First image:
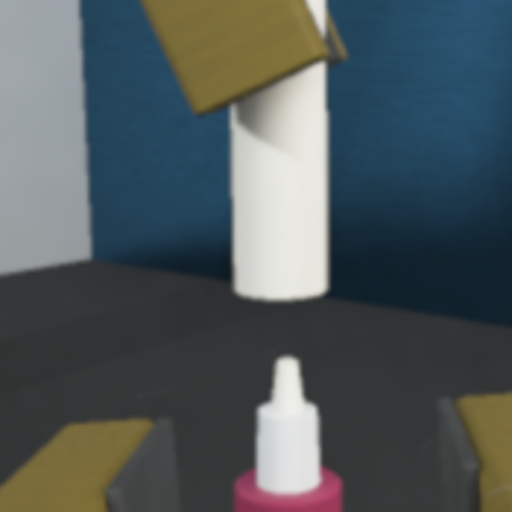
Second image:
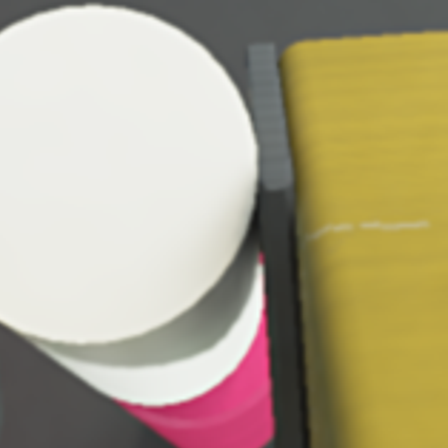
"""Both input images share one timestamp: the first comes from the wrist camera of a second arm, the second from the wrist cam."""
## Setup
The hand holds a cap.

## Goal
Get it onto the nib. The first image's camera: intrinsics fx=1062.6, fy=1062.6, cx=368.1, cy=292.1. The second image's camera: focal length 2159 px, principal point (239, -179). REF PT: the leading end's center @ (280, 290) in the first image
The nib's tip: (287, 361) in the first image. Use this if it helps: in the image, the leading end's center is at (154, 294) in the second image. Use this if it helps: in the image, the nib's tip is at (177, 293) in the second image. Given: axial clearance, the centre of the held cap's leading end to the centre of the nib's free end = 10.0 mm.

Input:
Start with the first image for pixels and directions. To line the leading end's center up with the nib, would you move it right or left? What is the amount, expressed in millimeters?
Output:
0.8 mm right
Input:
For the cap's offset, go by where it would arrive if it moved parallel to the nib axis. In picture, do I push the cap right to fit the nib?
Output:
Yes
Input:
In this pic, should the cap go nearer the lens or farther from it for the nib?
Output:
Nearer
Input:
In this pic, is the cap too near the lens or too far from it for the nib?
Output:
Too far
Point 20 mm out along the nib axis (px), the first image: (286, 221)
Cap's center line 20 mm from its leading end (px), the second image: (134, 257)
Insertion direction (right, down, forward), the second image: [0.01, 0.31, 0.95]
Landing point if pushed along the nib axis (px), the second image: (162, 309)
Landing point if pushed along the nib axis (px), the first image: (281, 359)
